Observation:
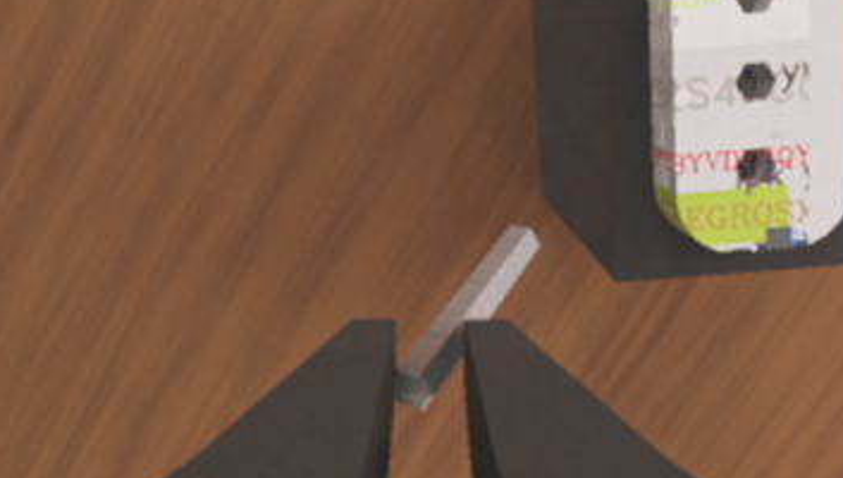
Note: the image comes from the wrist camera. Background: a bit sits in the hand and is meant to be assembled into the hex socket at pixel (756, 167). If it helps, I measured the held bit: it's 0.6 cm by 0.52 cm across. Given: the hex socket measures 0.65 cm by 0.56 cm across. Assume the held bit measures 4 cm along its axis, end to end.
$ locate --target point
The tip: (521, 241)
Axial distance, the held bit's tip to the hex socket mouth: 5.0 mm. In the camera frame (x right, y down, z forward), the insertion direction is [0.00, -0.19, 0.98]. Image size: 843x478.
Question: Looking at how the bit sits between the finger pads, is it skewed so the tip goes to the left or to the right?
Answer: right
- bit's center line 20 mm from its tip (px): (473, 305)
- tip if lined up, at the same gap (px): (768, 171)
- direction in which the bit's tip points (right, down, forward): [0.40, -0.42, 0.81]
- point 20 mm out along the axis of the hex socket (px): (812, 184)

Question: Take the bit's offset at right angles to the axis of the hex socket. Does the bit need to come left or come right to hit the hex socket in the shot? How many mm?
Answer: Right, 36.6 mm

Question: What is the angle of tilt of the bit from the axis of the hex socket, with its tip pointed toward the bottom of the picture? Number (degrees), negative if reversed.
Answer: -15

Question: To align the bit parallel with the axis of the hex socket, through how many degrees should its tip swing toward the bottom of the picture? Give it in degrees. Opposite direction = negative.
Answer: 15
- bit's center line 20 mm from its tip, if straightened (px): (537, 272)

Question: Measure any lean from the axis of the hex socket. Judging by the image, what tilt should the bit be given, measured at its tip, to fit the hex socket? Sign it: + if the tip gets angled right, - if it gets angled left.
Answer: -24°

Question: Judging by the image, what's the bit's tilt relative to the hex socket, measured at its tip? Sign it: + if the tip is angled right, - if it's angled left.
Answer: 24°

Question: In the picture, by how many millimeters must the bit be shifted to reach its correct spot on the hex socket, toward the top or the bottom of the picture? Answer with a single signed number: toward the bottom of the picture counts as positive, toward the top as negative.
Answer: -10.7 mm

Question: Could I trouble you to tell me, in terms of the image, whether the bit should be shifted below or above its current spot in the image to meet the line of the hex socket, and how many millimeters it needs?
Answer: Above, 10.7 mm
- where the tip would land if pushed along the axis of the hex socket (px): (517, 235)
